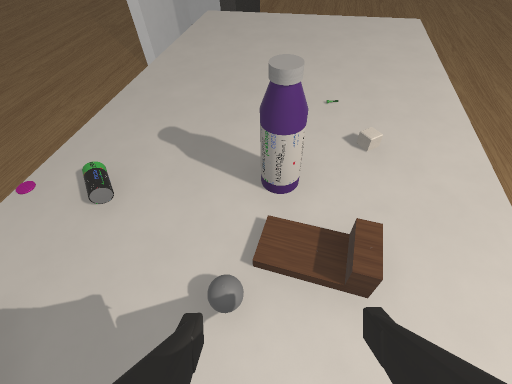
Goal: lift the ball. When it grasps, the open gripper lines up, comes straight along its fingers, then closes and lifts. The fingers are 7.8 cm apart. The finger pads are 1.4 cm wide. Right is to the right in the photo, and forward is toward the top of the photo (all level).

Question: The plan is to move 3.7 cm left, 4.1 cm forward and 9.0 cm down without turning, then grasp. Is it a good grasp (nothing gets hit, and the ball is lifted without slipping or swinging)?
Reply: Yes.
